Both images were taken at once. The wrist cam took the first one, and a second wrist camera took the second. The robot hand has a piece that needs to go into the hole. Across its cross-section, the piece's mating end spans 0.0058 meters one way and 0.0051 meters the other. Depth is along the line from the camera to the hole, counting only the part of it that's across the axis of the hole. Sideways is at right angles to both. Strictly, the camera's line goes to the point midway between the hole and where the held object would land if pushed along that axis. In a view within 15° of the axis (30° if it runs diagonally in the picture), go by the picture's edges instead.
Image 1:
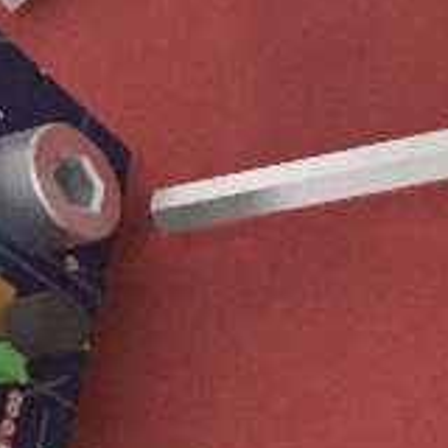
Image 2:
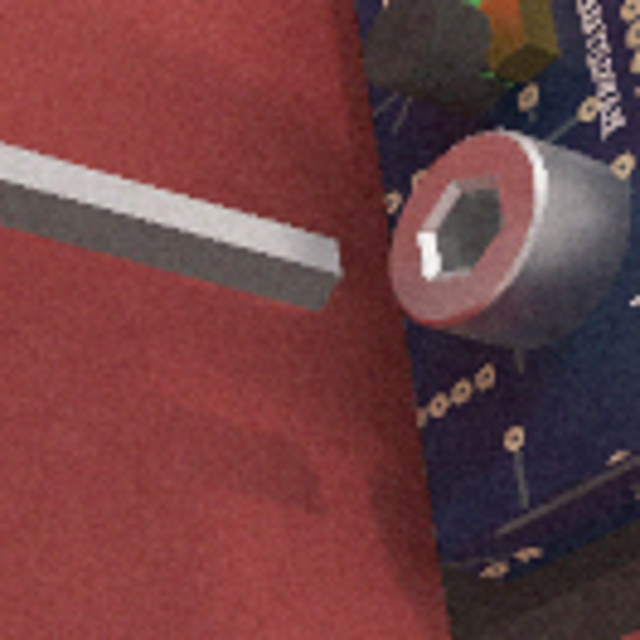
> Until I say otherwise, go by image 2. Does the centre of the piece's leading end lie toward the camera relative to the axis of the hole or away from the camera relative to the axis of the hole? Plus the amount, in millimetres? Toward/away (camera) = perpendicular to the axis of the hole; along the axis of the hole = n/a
away, 5.7 mm
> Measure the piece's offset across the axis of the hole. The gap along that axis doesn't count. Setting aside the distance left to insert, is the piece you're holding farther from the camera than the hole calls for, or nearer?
Farther
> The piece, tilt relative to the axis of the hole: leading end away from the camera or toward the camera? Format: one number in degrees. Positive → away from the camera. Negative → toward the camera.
-2
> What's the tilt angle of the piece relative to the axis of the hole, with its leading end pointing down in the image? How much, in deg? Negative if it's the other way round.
-1
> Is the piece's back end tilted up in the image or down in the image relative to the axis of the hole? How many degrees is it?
down, 1 deg
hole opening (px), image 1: (79, 181)
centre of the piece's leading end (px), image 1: (164, 214)
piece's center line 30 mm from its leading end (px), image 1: (382, 170)
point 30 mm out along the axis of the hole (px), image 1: (297, 122)
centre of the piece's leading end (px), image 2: (318, 278)
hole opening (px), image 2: (460, 227)
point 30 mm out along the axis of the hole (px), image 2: (97, 112)
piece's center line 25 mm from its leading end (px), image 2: (16, 194)
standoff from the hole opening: 5.0 mm
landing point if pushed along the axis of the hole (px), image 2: (372, 294)
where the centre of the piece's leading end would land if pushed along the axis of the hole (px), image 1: (131, 222)
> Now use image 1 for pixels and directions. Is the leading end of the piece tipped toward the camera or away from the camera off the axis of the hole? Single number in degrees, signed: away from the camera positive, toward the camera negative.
-1
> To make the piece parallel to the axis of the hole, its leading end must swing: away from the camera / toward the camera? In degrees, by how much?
away, 1 deg
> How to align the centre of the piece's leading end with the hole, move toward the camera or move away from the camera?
toward
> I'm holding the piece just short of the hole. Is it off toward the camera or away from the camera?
It's off away from the camera.
